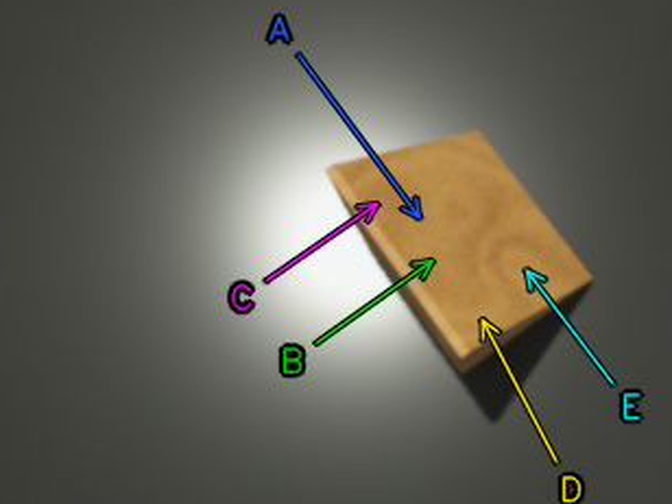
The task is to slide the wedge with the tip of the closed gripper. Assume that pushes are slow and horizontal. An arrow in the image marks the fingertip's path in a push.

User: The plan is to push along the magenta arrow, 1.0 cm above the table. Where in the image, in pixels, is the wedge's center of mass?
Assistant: (450, 251)

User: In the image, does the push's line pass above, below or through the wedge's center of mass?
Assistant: Above it

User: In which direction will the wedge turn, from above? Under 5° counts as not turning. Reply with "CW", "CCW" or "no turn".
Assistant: CW
